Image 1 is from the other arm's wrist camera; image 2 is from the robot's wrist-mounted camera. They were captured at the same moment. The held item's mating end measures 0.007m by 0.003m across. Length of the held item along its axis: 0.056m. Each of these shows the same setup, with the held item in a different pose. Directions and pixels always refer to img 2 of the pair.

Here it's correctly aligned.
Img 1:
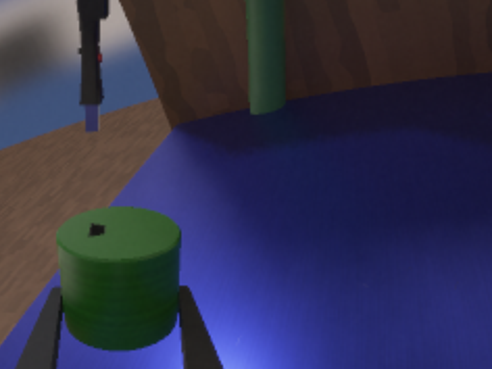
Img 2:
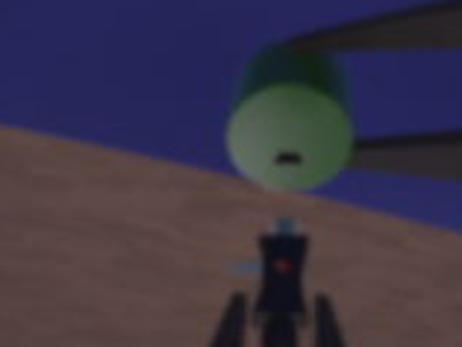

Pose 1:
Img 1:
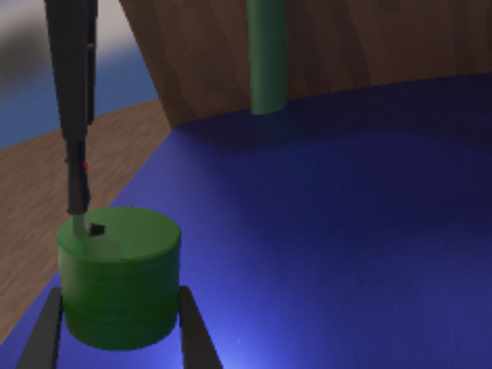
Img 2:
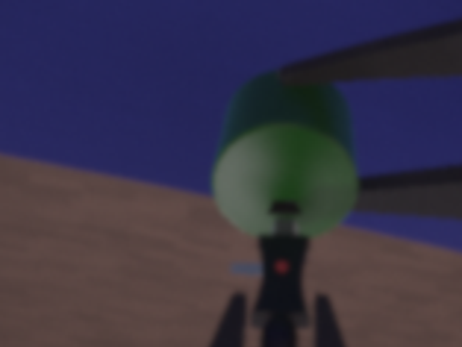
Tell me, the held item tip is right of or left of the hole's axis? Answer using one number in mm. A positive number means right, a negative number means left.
0.3

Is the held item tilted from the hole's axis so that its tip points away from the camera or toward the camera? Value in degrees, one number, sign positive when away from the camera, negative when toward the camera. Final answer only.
0
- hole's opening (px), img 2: [284, 207]

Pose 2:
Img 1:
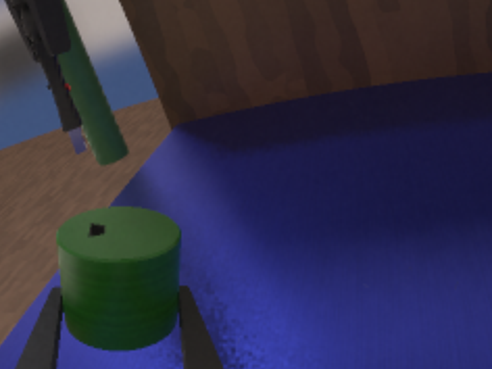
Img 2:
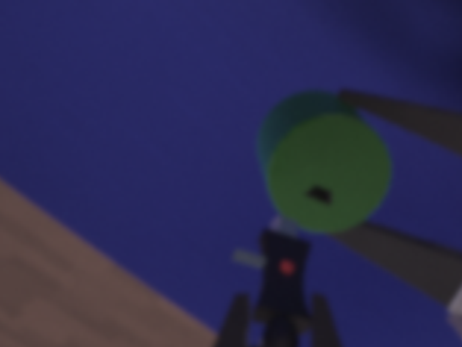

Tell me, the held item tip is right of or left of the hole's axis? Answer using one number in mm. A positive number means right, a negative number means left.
-11.0

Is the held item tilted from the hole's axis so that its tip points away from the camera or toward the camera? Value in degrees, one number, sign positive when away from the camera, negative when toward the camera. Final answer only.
-10
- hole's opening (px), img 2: [320, 194]

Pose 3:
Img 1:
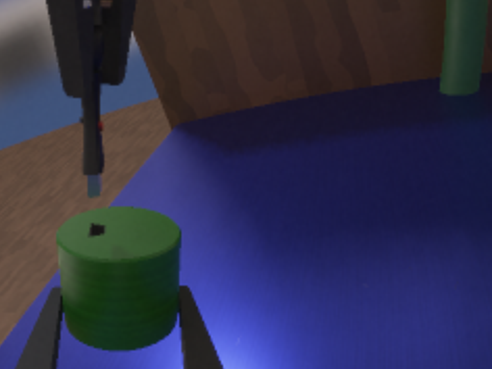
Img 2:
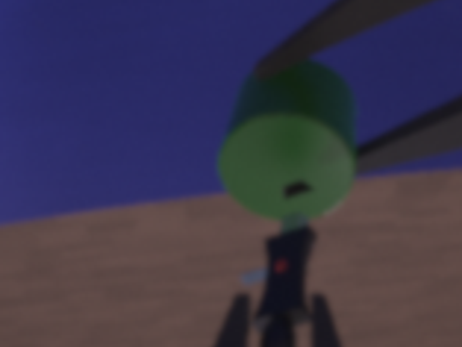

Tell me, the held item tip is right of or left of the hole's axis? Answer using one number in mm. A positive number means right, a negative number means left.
0.3

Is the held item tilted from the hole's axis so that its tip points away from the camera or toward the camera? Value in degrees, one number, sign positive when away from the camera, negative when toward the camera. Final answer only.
0
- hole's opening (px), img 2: [295, 189]

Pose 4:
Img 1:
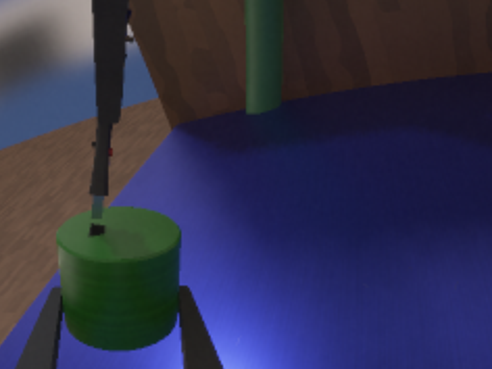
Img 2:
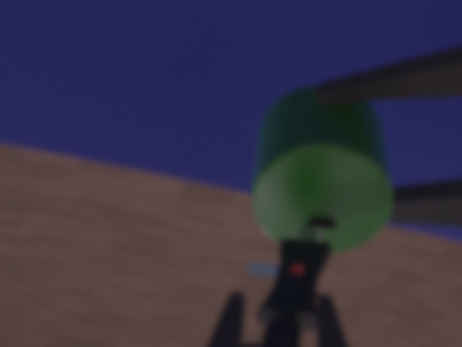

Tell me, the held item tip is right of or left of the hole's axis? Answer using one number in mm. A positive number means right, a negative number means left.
-2.8

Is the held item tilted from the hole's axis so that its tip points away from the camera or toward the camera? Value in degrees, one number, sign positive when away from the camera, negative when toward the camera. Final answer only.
7
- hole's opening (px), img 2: [321, 222]

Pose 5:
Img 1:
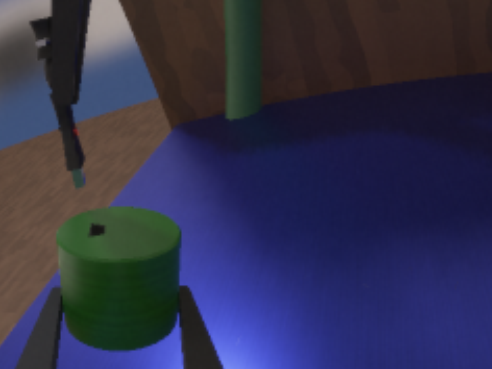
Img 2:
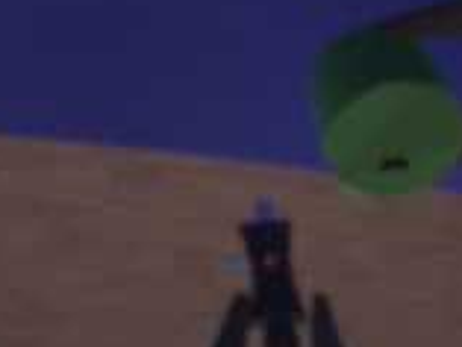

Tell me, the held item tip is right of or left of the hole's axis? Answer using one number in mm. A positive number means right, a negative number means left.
-32.7

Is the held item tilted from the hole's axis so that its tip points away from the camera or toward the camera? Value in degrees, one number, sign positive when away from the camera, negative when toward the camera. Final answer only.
-9
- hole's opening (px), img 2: [394, 164]
